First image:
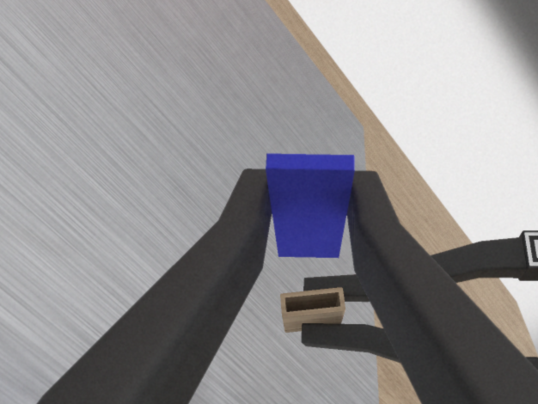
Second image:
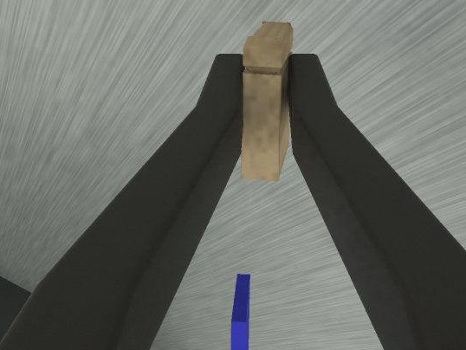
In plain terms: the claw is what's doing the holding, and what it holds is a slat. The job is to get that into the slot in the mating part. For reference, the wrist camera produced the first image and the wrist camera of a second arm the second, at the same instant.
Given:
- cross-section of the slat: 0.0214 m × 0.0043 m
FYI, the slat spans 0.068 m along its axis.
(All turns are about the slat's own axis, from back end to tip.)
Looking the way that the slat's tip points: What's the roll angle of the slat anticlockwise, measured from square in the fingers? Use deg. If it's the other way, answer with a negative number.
0
